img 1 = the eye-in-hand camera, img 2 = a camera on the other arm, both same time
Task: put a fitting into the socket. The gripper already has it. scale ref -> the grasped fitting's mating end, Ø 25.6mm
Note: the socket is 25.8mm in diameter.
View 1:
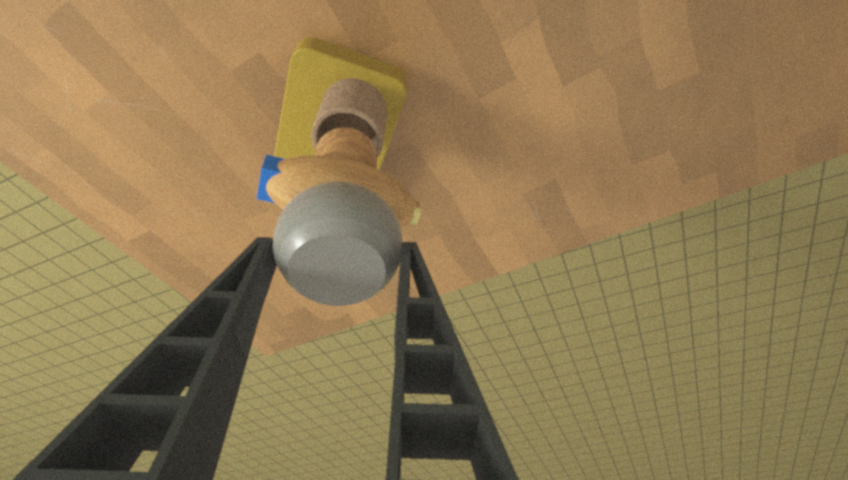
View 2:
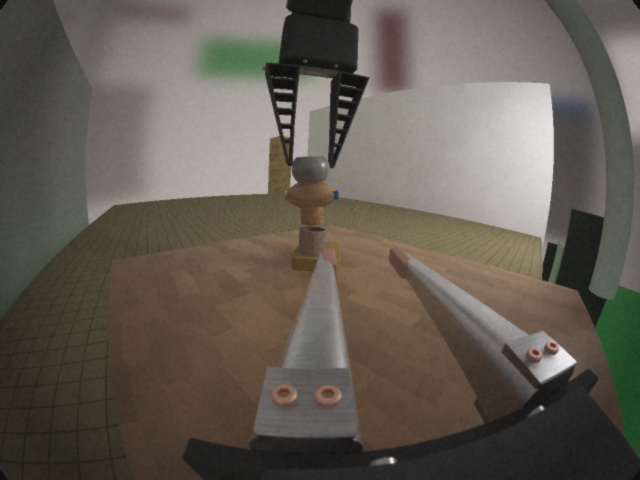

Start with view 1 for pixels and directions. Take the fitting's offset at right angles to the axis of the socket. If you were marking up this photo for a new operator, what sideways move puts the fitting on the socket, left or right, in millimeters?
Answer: Left, 1.1 mm
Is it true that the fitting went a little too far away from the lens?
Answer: Yes
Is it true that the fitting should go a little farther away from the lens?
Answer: No
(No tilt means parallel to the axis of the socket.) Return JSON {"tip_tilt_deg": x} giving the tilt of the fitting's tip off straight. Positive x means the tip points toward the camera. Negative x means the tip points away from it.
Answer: {"tip_tilt_deg": -5}
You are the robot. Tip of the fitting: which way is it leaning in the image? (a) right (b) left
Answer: b
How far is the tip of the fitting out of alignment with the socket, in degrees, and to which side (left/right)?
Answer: 4 degrees, left
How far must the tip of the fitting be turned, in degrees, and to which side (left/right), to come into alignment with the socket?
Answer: 4 degrees, right
